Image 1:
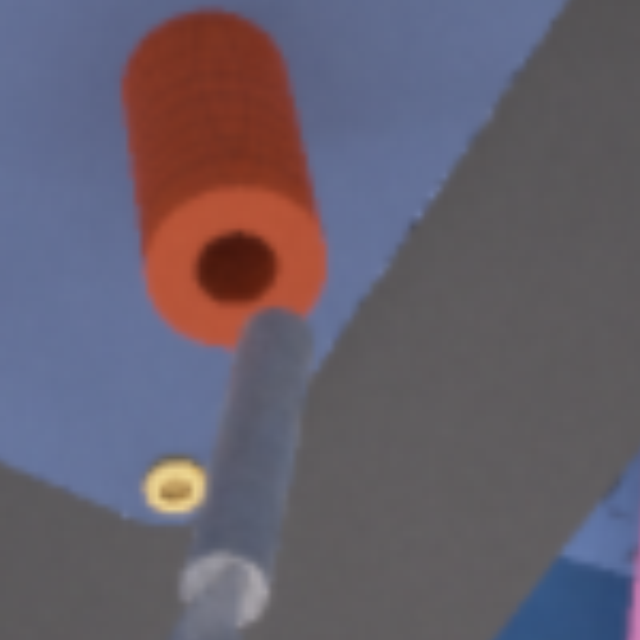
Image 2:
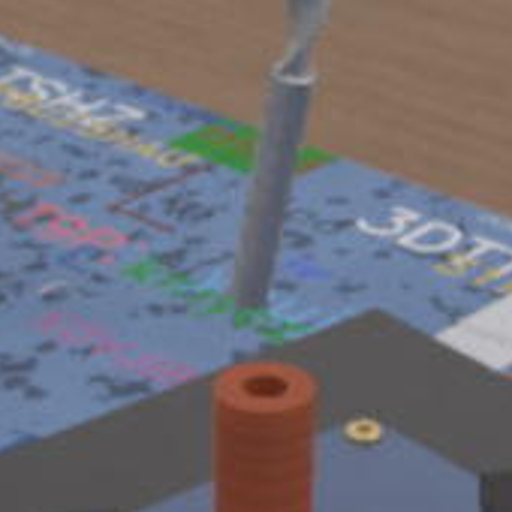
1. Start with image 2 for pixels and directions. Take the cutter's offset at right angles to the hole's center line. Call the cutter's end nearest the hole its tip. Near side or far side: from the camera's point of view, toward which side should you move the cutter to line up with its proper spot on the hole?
Far side
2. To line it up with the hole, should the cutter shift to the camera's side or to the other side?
the other side
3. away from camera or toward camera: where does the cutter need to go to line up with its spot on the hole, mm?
away from camera, 1.8 mm
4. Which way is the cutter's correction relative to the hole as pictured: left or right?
Right
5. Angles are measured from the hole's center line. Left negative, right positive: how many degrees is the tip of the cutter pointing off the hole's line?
-9°
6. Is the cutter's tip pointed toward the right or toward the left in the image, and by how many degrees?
Toward the left, 9°
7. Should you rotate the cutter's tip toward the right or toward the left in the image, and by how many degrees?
Toward the right, 9°
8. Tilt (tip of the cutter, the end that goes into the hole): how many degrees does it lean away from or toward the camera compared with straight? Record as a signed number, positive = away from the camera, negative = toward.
8°
